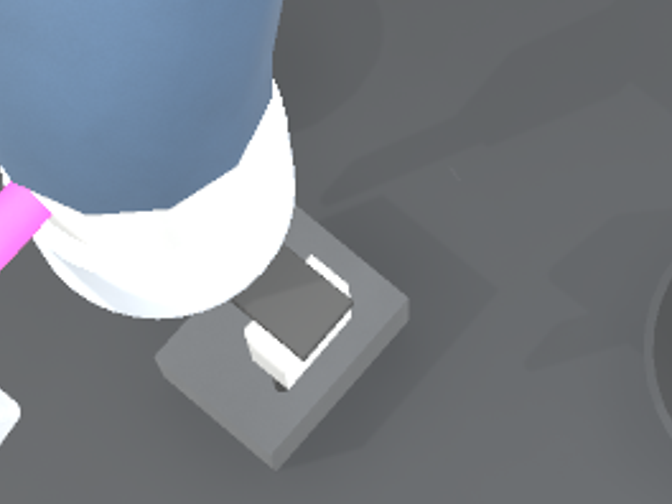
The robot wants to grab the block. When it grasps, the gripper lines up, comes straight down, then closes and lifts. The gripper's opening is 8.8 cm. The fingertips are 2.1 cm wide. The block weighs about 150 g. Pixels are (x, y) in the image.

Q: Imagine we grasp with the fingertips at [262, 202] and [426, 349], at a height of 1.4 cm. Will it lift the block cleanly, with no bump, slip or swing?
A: Yes.
